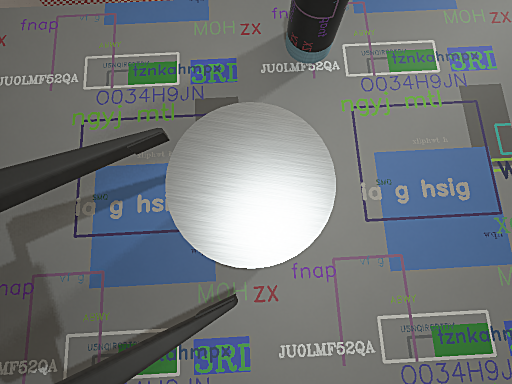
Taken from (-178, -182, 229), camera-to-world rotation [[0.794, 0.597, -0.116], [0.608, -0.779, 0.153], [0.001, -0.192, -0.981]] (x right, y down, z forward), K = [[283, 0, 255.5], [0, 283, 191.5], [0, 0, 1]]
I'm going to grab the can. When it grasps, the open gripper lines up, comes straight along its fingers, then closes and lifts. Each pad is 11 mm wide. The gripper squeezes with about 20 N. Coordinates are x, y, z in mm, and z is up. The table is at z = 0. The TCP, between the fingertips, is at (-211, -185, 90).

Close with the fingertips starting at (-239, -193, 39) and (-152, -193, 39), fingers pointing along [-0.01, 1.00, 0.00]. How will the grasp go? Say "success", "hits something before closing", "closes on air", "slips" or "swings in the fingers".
slips
